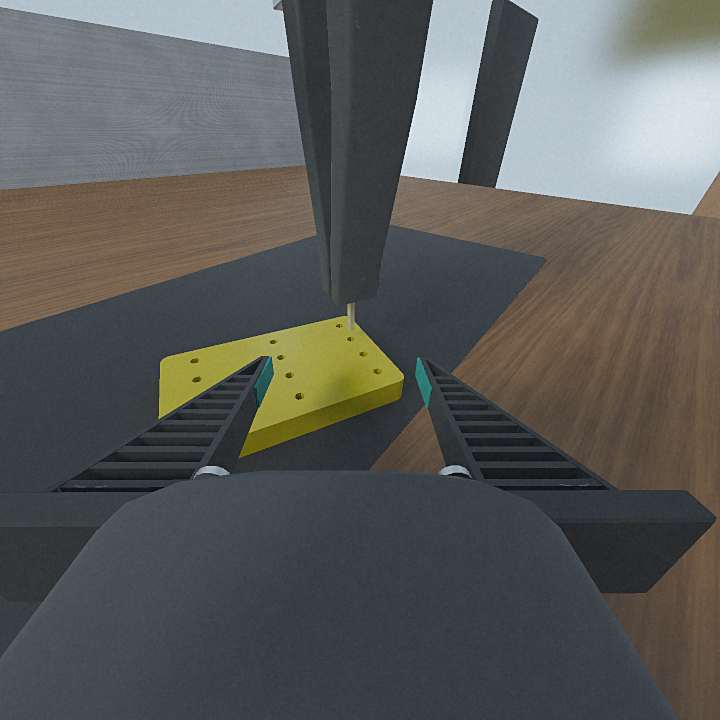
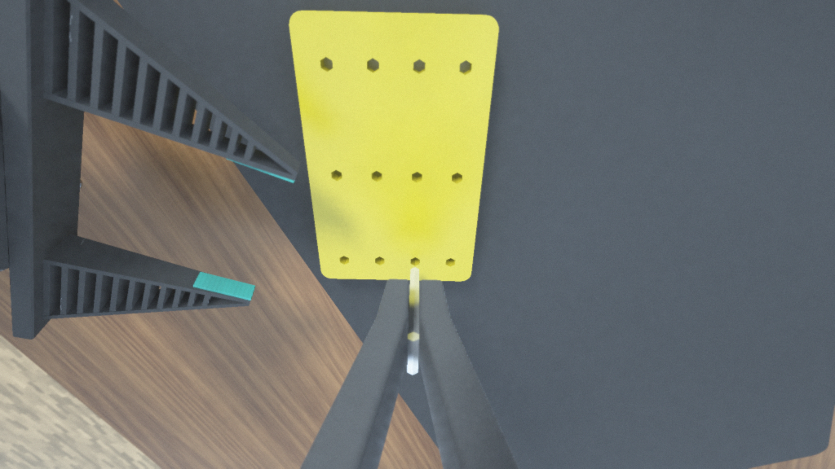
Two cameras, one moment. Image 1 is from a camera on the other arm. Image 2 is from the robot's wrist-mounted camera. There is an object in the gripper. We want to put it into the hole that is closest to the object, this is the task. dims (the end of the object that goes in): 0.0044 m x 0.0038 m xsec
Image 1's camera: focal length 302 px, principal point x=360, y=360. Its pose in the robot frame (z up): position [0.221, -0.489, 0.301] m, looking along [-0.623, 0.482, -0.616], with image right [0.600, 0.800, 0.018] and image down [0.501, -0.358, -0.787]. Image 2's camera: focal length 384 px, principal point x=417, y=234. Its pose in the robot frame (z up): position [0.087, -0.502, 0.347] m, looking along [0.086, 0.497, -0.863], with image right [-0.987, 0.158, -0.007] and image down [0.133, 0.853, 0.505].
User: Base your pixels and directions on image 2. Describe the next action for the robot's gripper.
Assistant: It's lined up and straight, so push it straight in.
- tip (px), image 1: x=351, y=329
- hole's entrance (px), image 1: x=350, y=339
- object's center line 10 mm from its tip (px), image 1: x=351, y=313
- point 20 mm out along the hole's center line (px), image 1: x=350, y=307
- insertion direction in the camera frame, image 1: [-0.02, 0.79, 0.62]
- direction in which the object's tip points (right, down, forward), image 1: [-0.02, 0.79, 0.62]
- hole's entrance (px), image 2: x=415, y=261
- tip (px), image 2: x=414, y=270
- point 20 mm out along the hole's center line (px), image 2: x=414, y=289
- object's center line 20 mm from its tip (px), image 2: x=414, y=300
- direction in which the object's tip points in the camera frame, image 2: [0.01, -0.50, 0.86]
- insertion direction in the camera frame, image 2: [0.01, -0.50, 0.86]
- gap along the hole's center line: 6.7 mm
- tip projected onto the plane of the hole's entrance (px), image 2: x=415, y=262
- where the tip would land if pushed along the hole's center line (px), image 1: x=351, y=339
